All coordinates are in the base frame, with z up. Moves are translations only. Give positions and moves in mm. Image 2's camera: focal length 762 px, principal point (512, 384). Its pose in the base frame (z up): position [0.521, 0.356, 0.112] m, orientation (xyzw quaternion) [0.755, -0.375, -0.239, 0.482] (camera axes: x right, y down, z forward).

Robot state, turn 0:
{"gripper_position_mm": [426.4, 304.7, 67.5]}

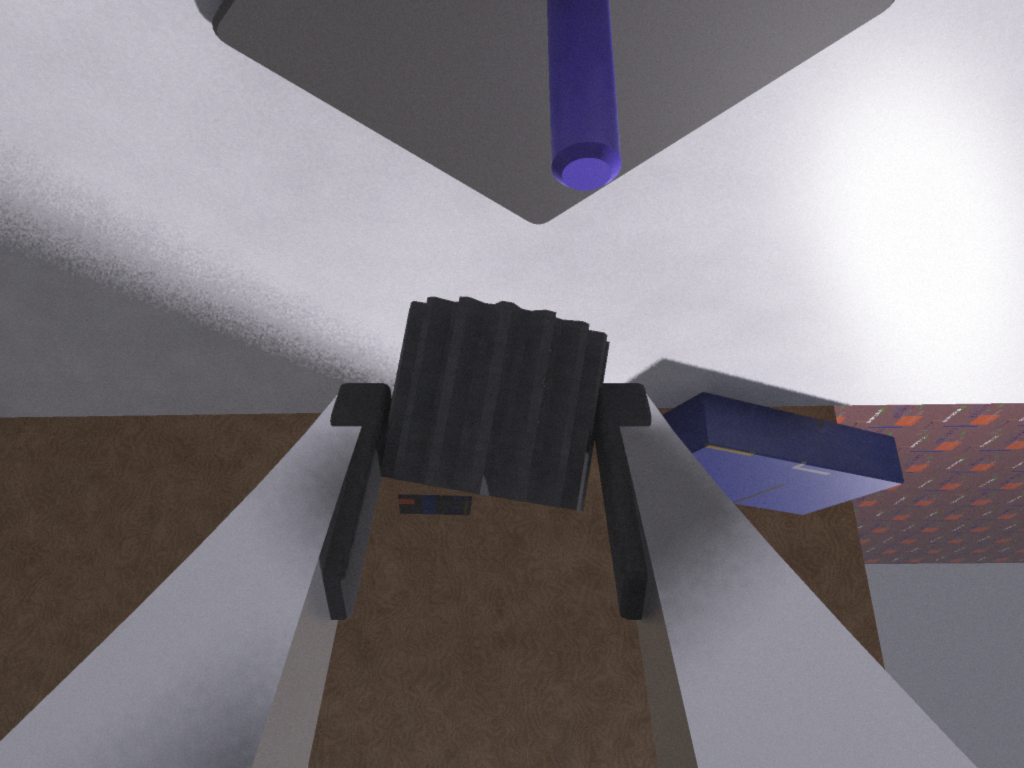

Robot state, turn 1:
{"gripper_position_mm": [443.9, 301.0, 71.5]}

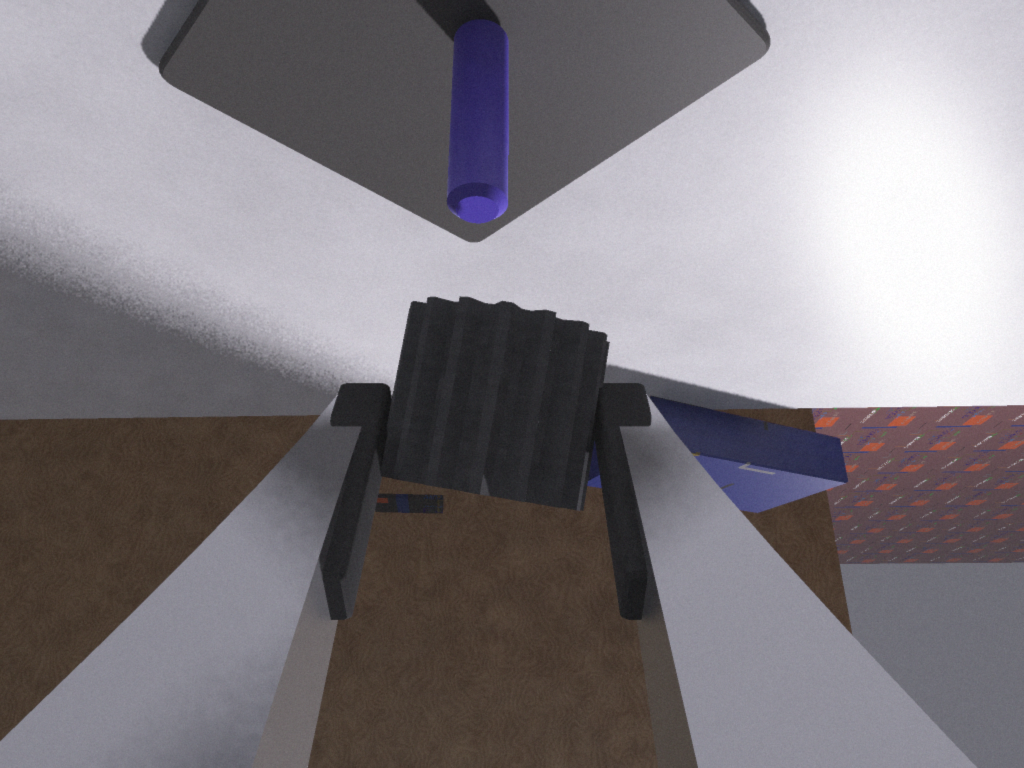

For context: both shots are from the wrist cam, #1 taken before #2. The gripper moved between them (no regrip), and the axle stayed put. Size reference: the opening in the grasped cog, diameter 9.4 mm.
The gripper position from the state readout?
[443.9, 301.0, 71.5]
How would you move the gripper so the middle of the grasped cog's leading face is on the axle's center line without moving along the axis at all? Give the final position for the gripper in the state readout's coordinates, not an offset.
[445.9, 307.9, 71.5]
